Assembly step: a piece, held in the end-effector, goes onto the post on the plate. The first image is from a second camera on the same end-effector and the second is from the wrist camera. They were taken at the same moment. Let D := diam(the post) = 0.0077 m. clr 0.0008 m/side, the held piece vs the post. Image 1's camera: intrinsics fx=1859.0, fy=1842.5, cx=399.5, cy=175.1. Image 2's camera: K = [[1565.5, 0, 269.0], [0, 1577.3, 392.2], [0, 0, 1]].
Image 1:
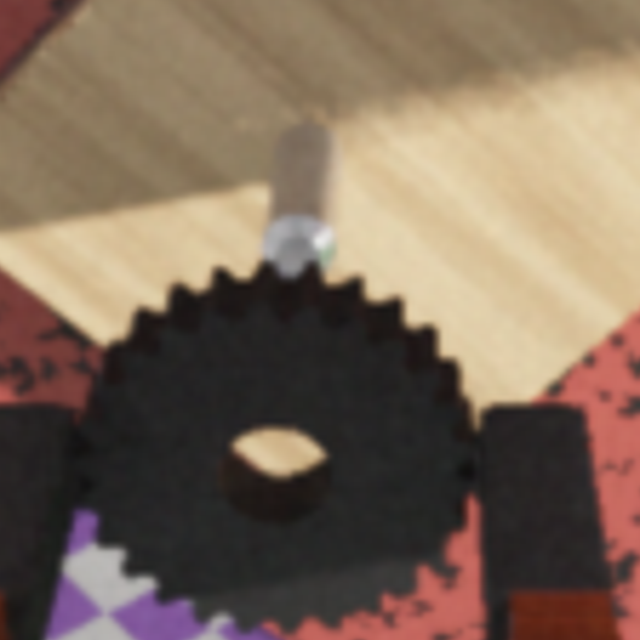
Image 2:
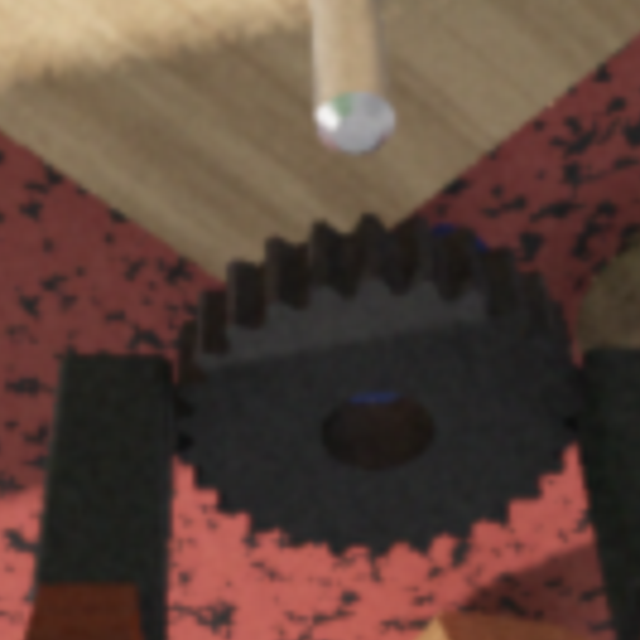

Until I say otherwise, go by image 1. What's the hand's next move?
It's lined up and straight, so push it straight on.

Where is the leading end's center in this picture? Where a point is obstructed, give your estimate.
(280, 427)

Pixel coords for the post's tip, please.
(298, 256)

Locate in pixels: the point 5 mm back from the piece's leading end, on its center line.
(277, 460)

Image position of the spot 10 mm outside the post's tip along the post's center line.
(292, 304)

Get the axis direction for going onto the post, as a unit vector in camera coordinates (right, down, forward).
[0.00, -0.43, 0.90]

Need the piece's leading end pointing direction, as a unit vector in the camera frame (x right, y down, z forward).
[0.00, -0.43, 0.90]

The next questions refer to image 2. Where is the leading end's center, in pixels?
(372, 365)

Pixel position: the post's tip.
(356, 133)

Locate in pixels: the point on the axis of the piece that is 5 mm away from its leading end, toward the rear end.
(375, 409)

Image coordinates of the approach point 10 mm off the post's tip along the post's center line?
(361, 199)

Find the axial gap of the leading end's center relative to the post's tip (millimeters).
31.6

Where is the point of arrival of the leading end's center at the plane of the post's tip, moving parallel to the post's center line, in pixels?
(355, 134)

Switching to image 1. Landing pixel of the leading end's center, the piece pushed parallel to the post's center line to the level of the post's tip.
(298, 255)
